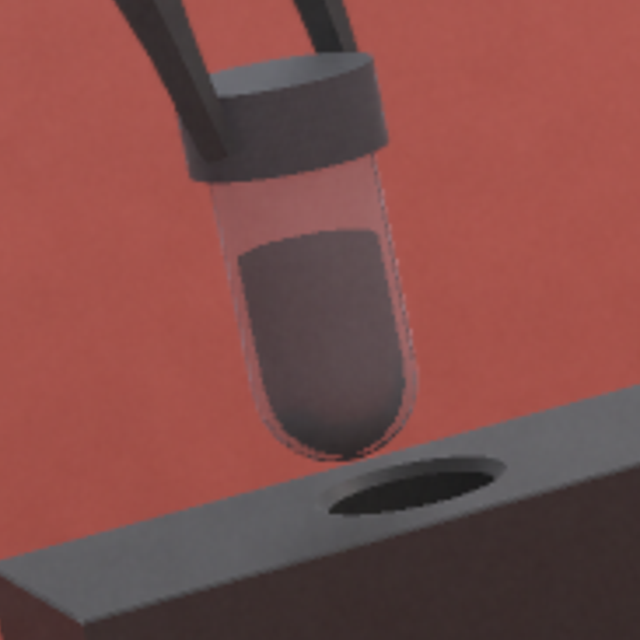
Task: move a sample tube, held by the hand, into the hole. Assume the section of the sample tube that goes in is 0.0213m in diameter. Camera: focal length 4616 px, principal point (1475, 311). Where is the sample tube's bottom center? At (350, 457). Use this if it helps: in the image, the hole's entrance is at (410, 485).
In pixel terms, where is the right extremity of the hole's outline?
(494, 468)
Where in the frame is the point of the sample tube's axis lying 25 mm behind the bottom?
(313, 273)
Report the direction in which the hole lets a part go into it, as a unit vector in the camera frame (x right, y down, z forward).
[0.14, 0.96, 0.24]
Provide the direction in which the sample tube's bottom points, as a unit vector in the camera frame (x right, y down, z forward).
[0.14, 0.96, 0.24]
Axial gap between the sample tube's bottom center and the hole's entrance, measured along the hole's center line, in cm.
0.56 cm
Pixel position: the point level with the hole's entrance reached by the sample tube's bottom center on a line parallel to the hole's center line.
(358, 497)
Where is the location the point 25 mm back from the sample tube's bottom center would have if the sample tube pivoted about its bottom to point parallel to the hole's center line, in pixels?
(313, 273)
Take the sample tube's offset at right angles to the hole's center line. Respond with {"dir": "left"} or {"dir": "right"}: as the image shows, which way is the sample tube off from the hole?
{"dir": "left"}
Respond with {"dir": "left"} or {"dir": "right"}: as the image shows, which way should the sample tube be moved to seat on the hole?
{"dir": "right"}
